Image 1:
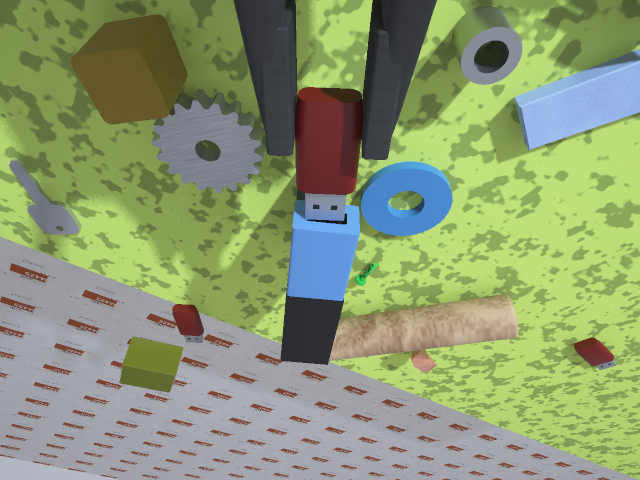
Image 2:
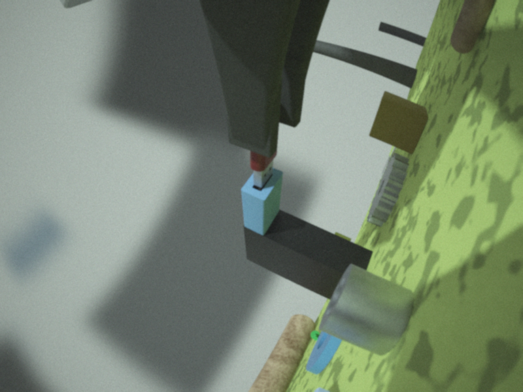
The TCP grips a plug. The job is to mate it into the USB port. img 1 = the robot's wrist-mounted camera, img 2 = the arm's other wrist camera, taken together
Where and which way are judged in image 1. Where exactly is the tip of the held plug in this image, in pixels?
[324, 215]

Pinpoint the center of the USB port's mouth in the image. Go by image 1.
[326, 217]

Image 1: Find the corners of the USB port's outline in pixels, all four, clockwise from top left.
[307, 209], [346, 213], [347, 224], [306, 220]

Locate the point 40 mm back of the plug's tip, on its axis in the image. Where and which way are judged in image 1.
[329, 99]

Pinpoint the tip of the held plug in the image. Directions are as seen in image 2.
[263, 178]

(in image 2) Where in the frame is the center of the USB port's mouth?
[262, 180]

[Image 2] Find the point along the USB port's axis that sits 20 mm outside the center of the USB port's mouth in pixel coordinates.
[263, 151]

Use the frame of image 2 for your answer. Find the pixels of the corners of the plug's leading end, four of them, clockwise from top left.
[264, 170], [272, 173], [261, 188], [253, 184]

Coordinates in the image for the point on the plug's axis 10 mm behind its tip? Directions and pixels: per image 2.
[263, 163]

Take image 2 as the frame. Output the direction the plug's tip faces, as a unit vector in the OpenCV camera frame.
[-0.02, 0.66, 0.75]

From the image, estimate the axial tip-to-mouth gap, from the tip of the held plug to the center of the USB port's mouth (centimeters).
0.07 cm

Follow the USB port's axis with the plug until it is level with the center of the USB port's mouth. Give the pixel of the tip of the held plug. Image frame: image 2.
[263, 179]

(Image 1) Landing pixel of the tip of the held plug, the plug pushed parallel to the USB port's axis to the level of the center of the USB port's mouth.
[324, 216]

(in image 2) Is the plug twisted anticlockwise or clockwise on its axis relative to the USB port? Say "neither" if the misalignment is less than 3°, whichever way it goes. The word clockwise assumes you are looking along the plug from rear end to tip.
neither

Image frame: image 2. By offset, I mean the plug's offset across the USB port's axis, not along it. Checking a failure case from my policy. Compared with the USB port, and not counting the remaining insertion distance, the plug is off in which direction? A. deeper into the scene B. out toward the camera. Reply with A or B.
A

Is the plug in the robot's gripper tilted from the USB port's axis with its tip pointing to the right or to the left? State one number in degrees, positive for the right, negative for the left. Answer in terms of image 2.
-1

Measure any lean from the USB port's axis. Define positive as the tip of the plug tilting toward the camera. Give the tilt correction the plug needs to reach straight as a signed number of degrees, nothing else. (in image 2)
-5

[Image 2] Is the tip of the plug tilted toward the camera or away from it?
toward

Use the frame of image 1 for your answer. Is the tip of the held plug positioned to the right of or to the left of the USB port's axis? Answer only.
Left

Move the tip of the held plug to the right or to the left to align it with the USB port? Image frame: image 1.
Right

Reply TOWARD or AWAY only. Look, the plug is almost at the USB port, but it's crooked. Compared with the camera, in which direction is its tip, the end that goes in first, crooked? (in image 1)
AWAY

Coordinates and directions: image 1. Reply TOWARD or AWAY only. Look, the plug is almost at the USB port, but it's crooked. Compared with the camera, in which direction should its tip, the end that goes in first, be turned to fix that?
TOWARD
